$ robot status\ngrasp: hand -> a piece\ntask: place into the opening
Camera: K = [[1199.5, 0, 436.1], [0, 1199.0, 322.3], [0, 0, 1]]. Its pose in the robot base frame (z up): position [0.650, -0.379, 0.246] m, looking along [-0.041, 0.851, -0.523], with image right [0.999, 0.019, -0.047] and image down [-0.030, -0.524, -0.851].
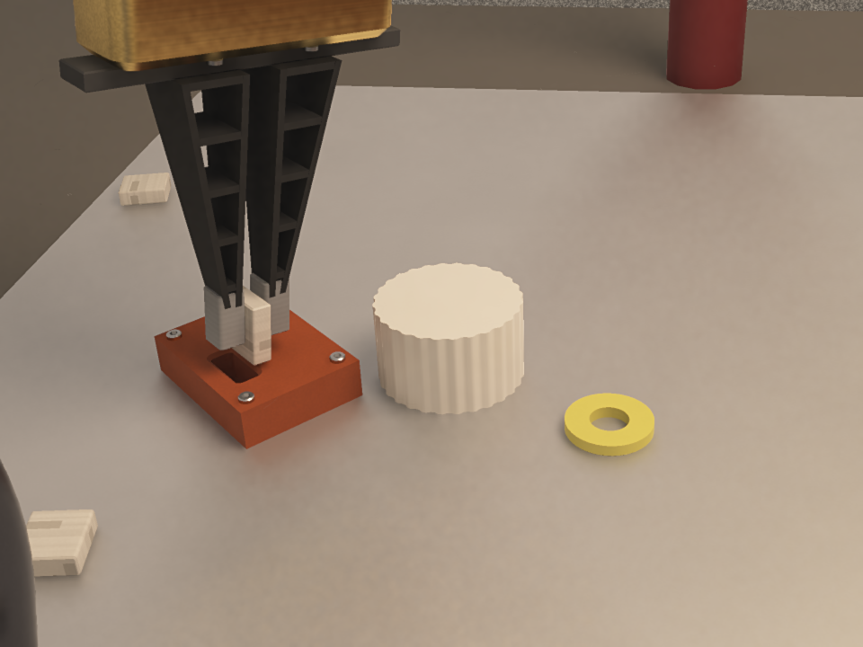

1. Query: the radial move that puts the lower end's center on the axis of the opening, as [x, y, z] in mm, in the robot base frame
[-4.8, -4.0, 0.0]

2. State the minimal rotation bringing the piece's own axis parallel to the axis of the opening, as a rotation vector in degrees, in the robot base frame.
[4, -6, 0]

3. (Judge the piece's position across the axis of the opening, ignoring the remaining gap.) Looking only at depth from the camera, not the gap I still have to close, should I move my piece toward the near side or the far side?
Toward the near side.

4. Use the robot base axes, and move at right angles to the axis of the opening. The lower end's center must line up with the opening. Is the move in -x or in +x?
-x

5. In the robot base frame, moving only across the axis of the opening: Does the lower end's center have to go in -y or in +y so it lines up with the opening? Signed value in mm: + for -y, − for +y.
4

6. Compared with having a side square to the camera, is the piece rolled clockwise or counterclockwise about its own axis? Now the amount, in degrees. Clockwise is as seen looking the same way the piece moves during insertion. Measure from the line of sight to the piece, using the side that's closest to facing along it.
30° counterclockwise
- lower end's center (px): (248, 352)
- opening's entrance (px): (234, 364)
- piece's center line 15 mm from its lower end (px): (247, 314)
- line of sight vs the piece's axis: 61°
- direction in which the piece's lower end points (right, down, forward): [-0.05, 0.89, 0.46]
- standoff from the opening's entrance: 3 mm
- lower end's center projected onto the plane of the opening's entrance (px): (249, 358)
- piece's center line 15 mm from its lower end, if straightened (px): (242, 316)
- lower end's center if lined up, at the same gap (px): (233, 358)
